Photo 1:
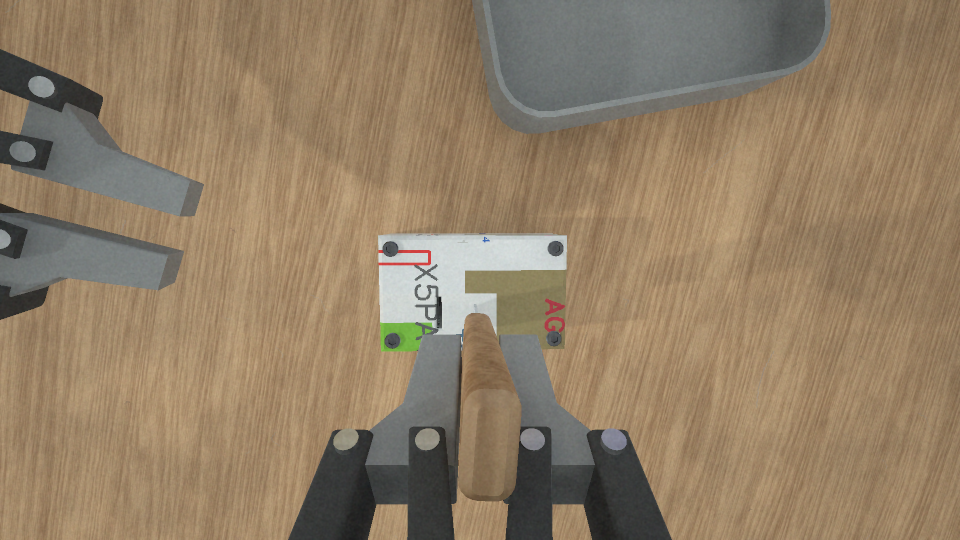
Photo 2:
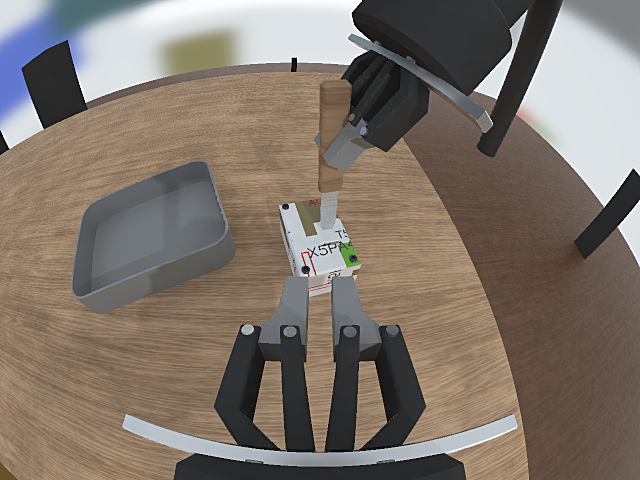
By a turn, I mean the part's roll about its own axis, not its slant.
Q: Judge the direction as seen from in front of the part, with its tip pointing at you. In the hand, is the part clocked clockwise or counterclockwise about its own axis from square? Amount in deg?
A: counterclockwise, 4°
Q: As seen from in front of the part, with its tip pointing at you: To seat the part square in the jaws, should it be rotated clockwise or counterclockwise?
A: clockwise
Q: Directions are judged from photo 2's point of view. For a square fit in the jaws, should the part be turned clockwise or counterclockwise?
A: counterclockwise
